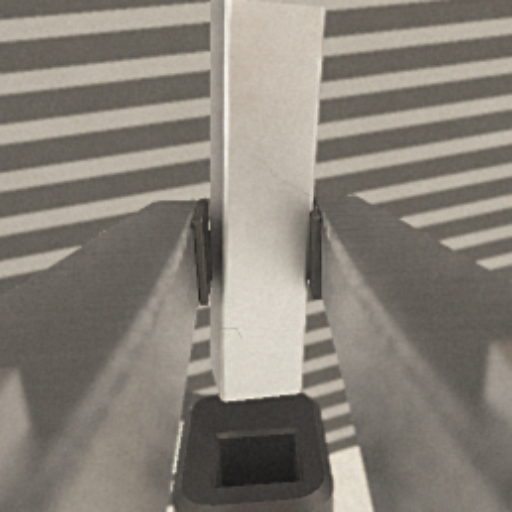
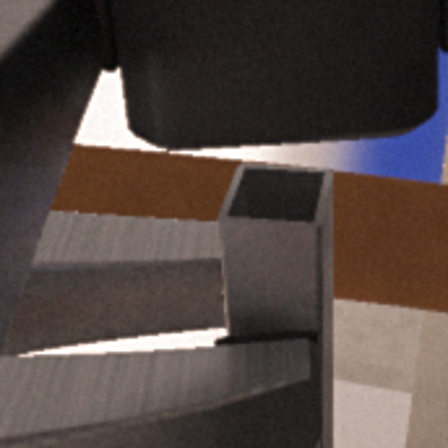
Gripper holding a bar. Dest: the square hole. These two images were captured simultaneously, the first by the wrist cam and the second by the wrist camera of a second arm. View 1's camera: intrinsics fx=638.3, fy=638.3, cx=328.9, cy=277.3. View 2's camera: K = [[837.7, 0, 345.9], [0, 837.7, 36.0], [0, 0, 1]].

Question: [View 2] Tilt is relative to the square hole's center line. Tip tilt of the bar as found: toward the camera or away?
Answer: As found, the tip is tilted 4° toward the camera.
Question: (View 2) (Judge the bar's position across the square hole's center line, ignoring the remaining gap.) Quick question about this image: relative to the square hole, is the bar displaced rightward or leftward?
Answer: It's displaced rightward.
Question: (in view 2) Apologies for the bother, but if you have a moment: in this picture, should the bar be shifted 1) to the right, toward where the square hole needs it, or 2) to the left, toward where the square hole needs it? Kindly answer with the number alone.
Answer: 2
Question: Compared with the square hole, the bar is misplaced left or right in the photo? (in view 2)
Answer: Right
